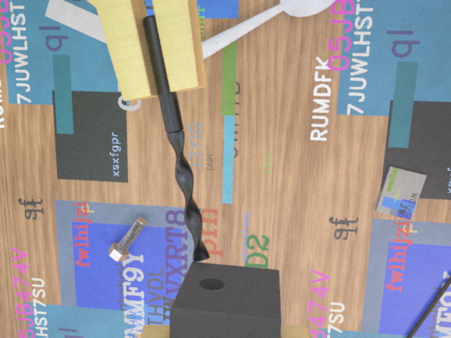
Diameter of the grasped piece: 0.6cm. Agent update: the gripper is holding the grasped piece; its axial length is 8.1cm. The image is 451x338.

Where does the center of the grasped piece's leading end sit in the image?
(201,259)
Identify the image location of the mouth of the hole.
(212,283)
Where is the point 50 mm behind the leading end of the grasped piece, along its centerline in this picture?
(171,116)
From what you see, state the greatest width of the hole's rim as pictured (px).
25 px
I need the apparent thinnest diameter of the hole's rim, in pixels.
12 px
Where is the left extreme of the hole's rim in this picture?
(199,282)
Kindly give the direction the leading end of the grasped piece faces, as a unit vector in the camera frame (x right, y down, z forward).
[0.18, 0.97, 0.17]
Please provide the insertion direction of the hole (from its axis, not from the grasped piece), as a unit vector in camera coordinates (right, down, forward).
[-0.05, 0.98, 0.21]
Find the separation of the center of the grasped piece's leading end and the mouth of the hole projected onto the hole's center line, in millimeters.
2 mm
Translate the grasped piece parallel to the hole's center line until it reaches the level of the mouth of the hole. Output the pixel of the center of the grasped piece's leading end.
(201,264)
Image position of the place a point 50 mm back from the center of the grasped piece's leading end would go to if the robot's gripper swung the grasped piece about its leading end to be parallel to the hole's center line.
(206,114)
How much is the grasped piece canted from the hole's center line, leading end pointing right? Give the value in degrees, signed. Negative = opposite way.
13
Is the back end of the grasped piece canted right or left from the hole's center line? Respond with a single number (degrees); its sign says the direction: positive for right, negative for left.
-13
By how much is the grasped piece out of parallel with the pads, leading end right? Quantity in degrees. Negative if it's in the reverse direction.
0
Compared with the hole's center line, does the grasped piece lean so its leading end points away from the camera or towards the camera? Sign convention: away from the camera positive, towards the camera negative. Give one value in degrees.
-2
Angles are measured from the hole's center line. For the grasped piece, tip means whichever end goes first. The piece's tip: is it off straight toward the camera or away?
Toward, by 2°.
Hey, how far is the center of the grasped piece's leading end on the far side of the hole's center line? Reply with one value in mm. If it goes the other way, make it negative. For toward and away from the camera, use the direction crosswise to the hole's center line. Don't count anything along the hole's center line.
13
